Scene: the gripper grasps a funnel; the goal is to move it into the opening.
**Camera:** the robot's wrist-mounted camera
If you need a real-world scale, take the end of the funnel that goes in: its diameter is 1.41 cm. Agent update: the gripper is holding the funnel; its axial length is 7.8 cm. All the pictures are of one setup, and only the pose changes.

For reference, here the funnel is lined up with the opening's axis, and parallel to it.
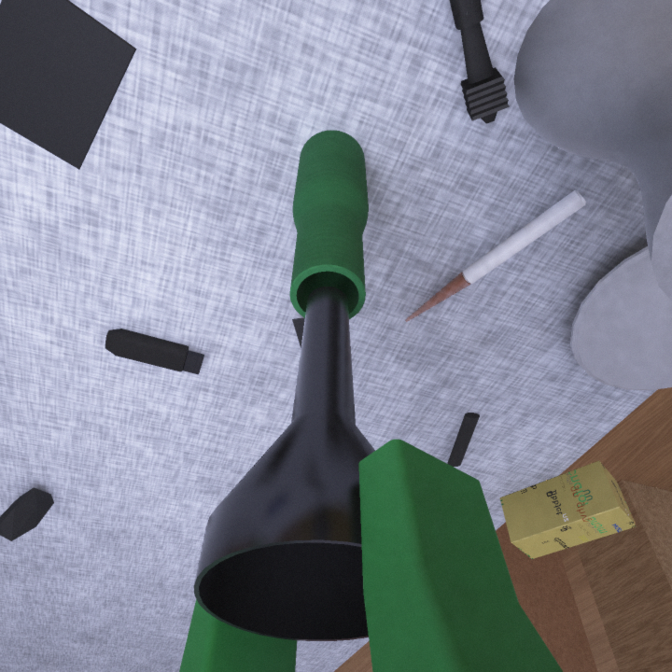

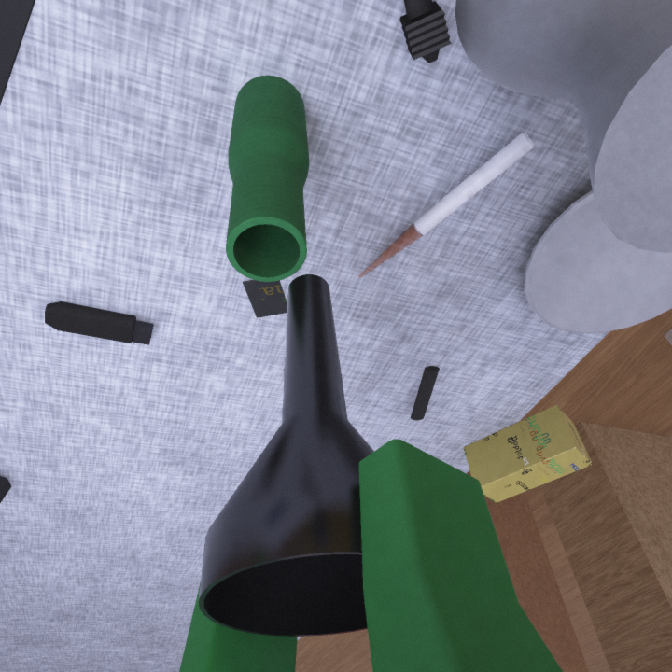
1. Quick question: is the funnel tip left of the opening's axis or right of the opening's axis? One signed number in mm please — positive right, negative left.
11.0

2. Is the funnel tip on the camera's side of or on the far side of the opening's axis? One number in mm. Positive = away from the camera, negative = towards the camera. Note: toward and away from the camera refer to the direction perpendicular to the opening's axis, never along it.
8.4
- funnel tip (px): [308, 290]
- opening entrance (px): [266, 252]
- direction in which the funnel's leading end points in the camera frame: [-0.08, -0.71, 0.70]

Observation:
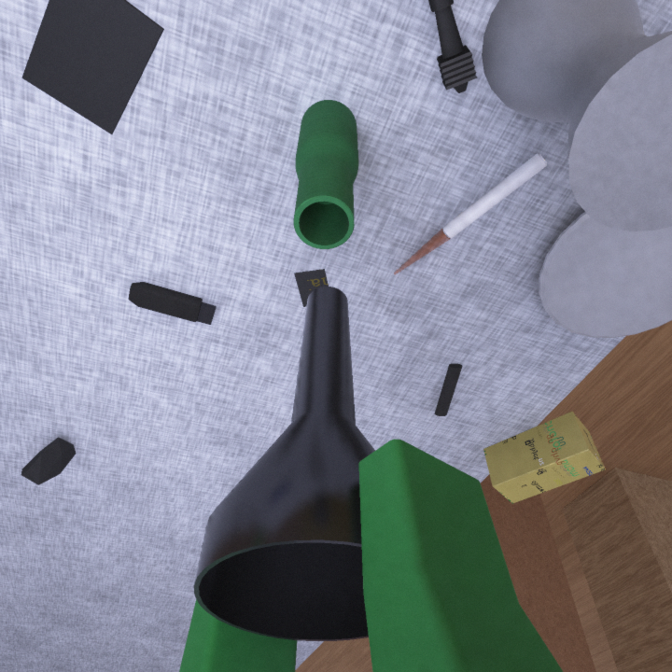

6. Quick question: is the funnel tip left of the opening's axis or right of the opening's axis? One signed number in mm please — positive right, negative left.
2.2

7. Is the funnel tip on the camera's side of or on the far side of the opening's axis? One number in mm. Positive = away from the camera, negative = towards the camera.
-3.1
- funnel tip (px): [327, 302]
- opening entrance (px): [323, 224]
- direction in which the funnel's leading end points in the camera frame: [0.00, -0.66, 0.75]

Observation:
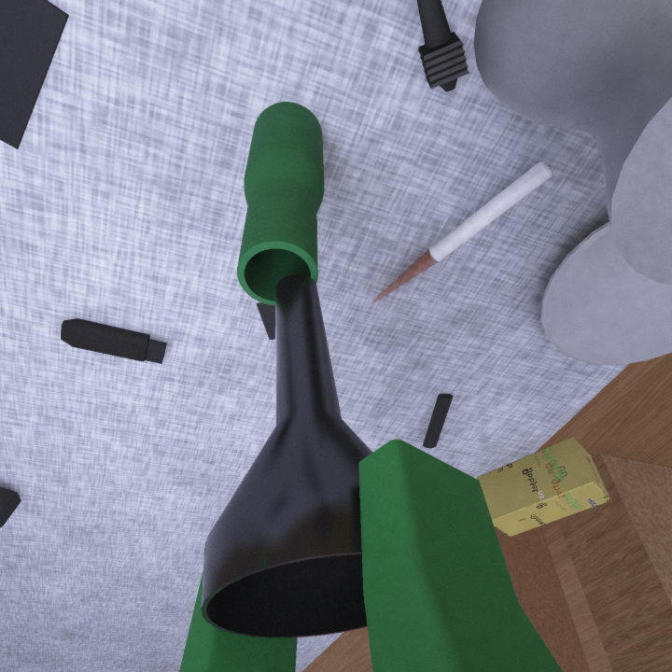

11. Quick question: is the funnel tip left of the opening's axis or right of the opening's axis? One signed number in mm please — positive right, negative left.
5.2

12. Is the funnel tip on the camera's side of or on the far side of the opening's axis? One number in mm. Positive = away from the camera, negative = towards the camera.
3.8
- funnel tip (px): [296, 290]
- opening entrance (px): [277, 276]
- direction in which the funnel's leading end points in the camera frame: [-0.12, -0.71, 0.69]

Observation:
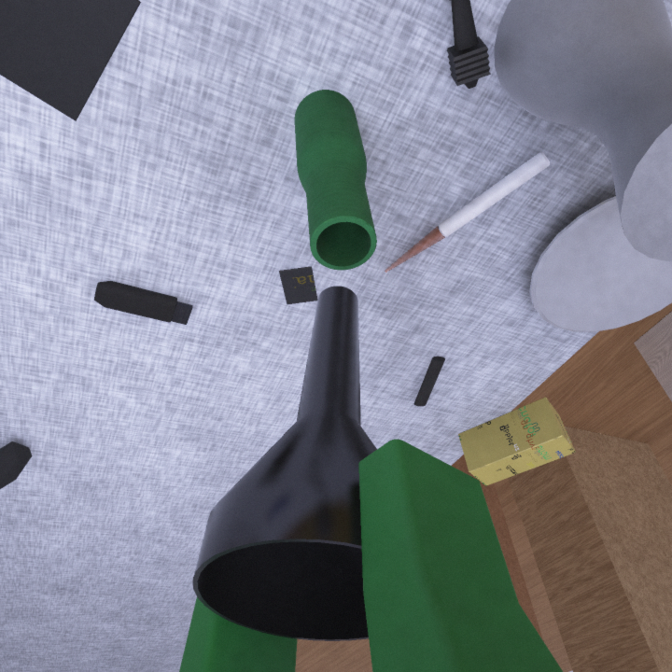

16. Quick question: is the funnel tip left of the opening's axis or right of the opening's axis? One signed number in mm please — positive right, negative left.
-4.0

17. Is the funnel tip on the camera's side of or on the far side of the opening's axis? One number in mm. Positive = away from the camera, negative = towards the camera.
-2.4
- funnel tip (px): [338, 302]
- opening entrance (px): [343, 245]
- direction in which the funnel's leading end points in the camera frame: [0.04, -0.66, 0.75]

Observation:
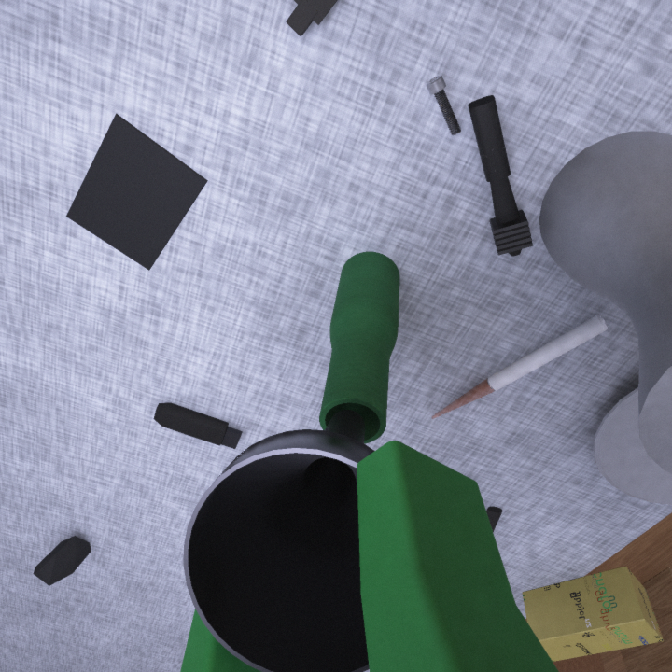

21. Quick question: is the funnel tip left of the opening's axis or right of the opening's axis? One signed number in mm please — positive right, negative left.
-1.4

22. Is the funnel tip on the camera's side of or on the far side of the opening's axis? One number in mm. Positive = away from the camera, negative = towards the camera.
-0.9
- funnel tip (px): [347, 427]
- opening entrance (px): [352, 422]
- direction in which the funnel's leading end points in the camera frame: [0.10, -0.10, 0.99]

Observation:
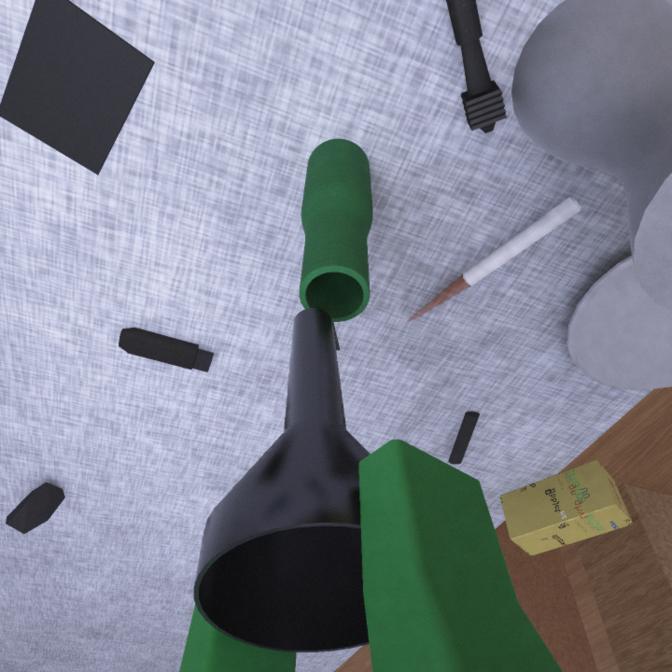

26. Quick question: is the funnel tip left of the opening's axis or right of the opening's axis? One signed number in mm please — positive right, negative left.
-5.9

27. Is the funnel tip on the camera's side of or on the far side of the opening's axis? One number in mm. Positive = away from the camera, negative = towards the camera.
2.0
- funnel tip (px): [312, 324]
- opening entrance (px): [334, 295]
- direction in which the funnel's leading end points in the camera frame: [-0.06, -0.57, 0.82]

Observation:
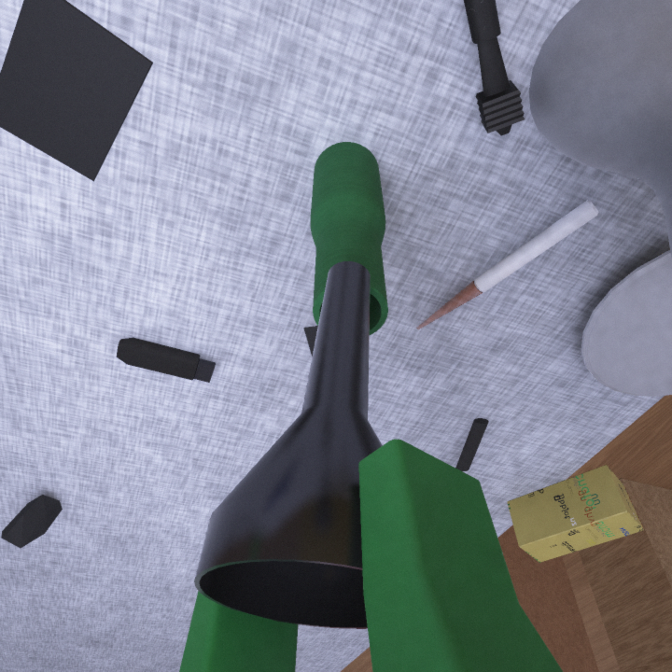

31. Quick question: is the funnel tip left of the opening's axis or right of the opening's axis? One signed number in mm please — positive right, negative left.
-0.1

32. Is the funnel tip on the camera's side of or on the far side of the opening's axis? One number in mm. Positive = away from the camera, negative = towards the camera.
-13.3
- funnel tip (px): [349, 277]
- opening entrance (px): [350, 313]
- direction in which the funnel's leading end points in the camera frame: [0.08, -0.75, 0.66]
